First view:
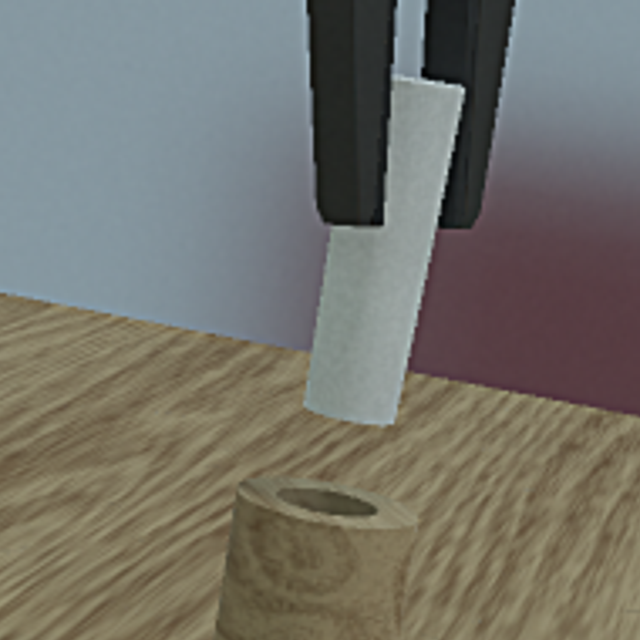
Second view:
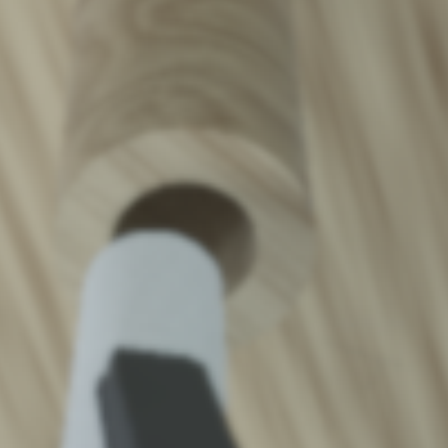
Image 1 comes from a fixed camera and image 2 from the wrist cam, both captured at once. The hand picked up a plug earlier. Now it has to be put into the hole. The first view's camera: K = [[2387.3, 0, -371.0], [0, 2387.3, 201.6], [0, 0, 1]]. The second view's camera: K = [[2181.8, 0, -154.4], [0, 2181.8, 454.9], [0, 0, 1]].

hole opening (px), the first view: (326, 502)
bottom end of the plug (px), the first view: (348, 413)
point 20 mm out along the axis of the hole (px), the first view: (352, 336)
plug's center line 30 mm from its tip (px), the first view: (396, 158)
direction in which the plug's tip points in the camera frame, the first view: [-0.14, 0.98, 0.14]
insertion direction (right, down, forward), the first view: [-0.11, 0.98, 0.15]
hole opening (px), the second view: (183, 247)
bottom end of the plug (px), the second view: (152, 291)
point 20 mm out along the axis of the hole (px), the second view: (184, 380)
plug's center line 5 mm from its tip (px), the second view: (151, 327)
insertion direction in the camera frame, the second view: [0.12, -0.56, 0.82]
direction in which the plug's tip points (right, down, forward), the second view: [0.13, -0.59, 0.80]
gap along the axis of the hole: 12 mm
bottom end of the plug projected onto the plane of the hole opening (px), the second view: (154, 218)
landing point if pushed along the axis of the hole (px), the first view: (333, 510)

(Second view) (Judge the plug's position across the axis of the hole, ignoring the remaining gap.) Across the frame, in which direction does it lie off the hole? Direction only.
left

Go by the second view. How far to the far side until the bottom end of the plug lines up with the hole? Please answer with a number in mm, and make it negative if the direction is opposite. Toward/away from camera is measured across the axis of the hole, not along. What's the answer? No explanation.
3

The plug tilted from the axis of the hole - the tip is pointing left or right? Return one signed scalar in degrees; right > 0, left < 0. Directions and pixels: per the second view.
1

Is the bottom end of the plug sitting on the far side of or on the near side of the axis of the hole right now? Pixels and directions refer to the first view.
near side

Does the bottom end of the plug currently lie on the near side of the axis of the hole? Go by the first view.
yes
